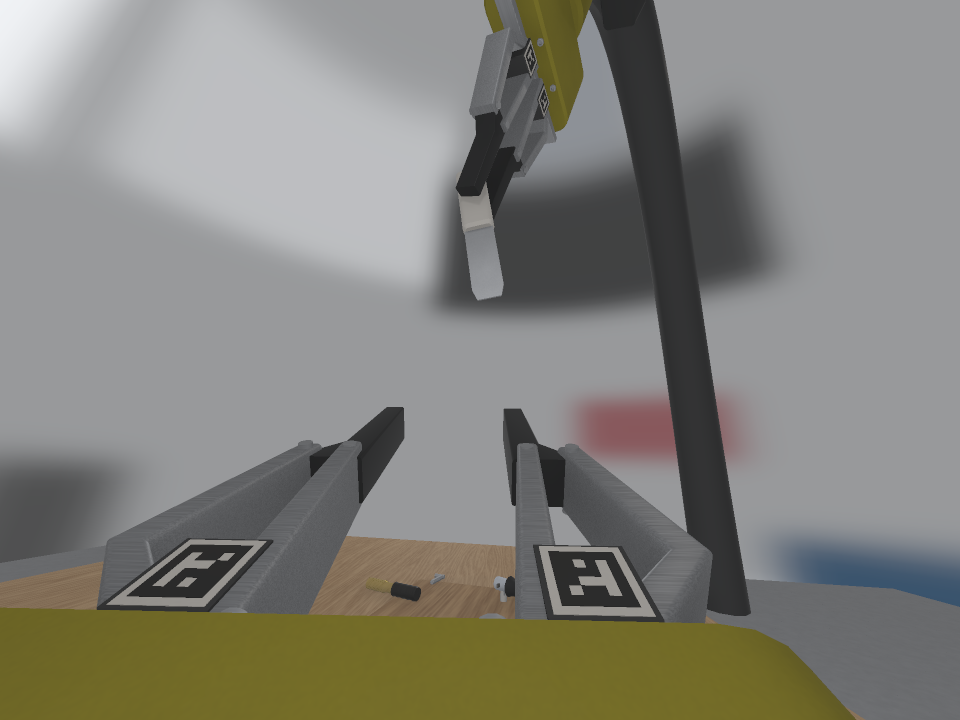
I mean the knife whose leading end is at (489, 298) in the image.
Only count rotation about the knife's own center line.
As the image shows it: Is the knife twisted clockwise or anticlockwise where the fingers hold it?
Clockwise
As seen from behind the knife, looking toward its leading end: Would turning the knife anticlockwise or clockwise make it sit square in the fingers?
Clockwise
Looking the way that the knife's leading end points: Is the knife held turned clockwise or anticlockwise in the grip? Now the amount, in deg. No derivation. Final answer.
Anticlockwise, 16°
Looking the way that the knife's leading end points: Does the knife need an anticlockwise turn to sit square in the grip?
No
